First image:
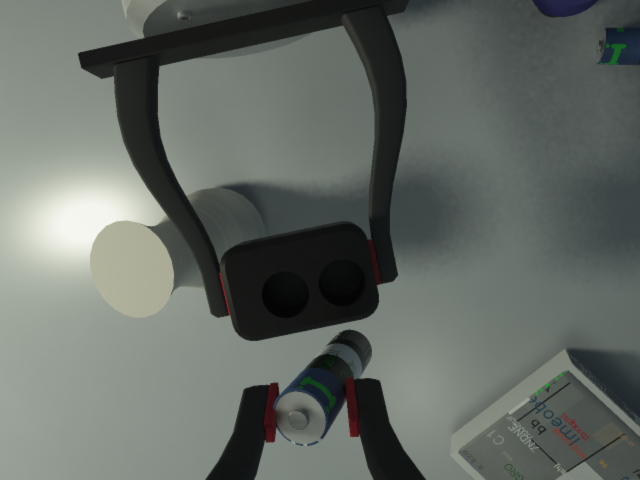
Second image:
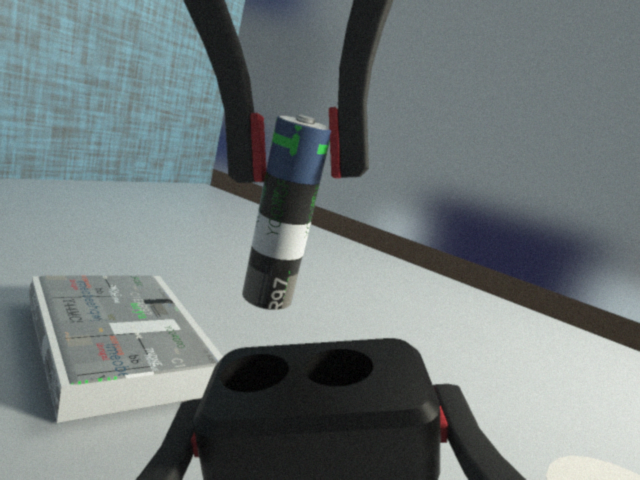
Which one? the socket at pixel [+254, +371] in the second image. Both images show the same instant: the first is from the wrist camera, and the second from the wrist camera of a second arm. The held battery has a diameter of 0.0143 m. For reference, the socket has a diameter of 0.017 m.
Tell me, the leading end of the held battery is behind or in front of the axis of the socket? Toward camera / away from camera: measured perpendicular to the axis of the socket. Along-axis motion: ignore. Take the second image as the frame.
behind
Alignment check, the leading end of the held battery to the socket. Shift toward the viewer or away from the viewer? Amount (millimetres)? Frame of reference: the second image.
toward, 20 mm
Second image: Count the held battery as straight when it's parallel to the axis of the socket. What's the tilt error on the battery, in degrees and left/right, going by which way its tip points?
17° left
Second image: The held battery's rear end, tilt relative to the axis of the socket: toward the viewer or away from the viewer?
toward
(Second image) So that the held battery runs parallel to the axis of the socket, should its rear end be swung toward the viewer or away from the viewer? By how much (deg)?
away, 6°
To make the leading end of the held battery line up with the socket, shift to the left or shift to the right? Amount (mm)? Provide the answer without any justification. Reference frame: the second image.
left, 6 mm
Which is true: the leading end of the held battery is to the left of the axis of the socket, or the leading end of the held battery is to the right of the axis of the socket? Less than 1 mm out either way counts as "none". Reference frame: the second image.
right
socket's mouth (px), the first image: (342, 283)
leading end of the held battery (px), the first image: (351, 349)
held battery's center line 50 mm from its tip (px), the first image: (299, 417)
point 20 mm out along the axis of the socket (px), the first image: (345, 294)
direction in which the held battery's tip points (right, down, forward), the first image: [0.31, -0.10, 0.95]
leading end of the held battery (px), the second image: (266, 298)
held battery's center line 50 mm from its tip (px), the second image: (305, 122)
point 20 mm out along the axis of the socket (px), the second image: (245, 297)
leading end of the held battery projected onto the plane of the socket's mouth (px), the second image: (270, 331)
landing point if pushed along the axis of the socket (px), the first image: (349, 340)
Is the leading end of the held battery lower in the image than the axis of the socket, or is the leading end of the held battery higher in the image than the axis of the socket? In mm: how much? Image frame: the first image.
lower, 21 mm
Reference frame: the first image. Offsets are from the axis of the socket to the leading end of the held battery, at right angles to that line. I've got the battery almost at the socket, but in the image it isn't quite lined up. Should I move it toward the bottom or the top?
top
